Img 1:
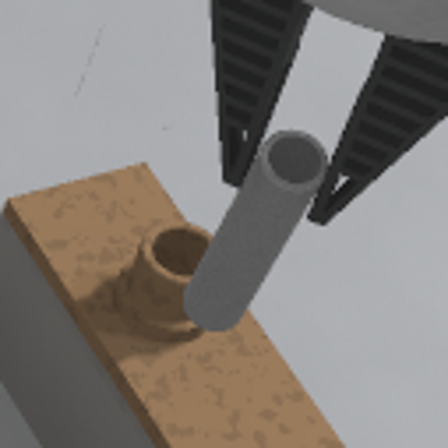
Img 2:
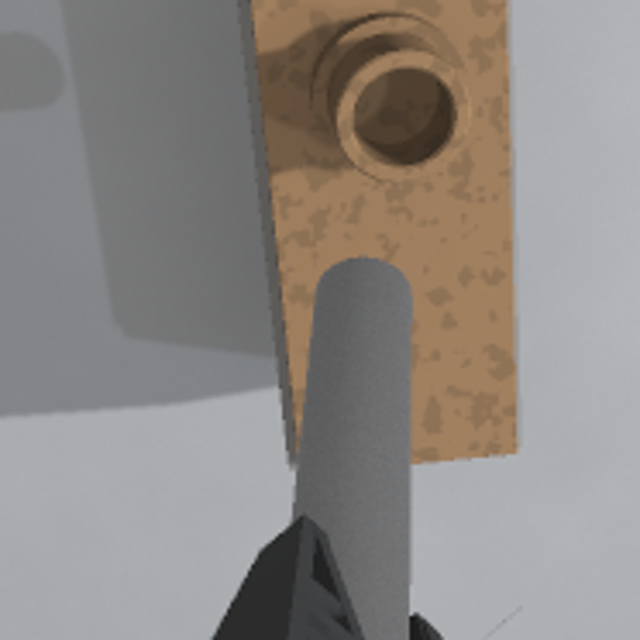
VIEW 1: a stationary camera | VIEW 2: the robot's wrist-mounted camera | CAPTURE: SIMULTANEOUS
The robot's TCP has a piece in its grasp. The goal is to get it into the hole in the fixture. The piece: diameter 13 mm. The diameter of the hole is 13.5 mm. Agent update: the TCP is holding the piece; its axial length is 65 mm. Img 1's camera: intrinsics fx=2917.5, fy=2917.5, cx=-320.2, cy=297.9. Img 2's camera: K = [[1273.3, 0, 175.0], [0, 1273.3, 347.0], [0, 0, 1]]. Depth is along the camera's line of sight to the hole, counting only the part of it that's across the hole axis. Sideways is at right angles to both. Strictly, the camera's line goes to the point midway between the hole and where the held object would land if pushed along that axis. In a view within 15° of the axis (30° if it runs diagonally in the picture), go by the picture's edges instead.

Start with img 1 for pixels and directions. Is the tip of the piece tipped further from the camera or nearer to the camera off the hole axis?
further

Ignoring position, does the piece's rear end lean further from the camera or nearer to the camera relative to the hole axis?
nearer

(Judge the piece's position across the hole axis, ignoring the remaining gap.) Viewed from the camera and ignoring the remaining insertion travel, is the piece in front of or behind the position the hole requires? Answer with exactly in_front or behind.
in_front
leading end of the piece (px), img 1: [213, 303]
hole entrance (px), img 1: [183, 251]
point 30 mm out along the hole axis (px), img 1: [219, 155]
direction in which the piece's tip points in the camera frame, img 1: [-0.06, 0.41, 0.91]
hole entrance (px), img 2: [402, 119]
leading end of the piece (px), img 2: [363, 296]
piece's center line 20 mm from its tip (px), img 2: [357, 393]
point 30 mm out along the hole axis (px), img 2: [440, 186]
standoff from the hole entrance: 9.6 mm
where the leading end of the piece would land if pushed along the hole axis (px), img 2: [355, 270]
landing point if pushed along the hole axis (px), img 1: [202, 332]

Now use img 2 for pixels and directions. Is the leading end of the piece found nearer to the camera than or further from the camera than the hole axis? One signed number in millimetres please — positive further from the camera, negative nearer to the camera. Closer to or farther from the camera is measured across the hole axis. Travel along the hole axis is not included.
17.8

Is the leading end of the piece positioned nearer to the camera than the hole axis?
no

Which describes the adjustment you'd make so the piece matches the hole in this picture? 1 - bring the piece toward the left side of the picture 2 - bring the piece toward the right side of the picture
2

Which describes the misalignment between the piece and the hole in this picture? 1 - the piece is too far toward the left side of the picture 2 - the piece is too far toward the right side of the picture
1
